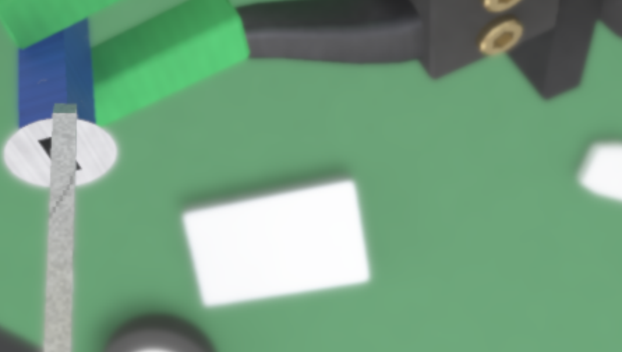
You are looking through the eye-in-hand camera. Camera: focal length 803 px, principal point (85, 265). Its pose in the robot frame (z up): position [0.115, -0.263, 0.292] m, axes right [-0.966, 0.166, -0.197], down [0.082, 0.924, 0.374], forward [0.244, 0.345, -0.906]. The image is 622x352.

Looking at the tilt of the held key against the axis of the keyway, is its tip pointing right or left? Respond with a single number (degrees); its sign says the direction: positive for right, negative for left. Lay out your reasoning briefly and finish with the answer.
Tip at (65, 109)
20 mm back along its center line: (60, 287)
If it were straight, that would be at (74, 285)
The difference has a component of 13.9 px left
At about 11.23 px/mm, that's 13.9 / 11.23 = 1.2 mm
Its rear end leans asin(1.2 / 20) = 3° that way, so its tip points right
=> 3
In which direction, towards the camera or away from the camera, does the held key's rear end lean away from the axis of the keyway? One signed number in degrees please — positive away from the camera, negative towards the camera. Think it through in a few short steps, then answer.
Tip at (65, 109)
20 mm back along its center line: (60, 287)
If it were straight, that would be at (74, 285)
The difference has a component of 2.2 px away from the camera
At about 5.24 px/mm, that's 2.2 / 5.24 = 0.4 mm
Its rear end leans asin(0.4 / 20) = 1° that way, so its tip points towards the camera
=> 1
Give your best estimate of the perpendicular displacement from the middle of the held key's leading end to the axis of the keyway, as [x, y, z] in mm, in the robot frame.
[2.7, 5.7, -4.5]
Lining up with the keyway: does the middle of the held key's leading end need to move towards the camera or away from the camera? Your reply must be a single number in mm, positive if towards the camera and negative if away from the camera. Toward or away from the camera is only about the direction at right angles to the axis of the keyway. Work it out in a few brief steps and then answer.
Tip at (65, 109), keyway at (60, 154)
Gap along the axis ≈ 0.2 mm
Pushed straight in, it lands at (65, 108)
Its miss has a component of 46.4 px towards the camera
Scale that way ≈ 6.02 px/mm
Offset = 46.4 / 6.02 = 7.7 mm
=> -7.7
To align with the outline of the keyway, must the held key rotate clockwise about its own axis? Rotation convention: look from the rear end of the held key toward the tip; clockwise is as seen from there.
no
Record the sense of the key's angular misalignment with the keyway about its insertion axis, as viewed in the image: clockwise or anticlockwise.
clockwise
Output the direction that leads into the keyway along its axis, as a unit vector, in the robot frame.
[0.09, -0.65, -0.76]
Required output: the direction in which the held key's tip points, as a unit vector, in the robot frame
[0.03, -0.65, -0.76]
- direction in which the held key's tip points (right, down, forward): [0.01, -0.88, 0.47]
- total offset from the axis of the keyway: 7.7 mm
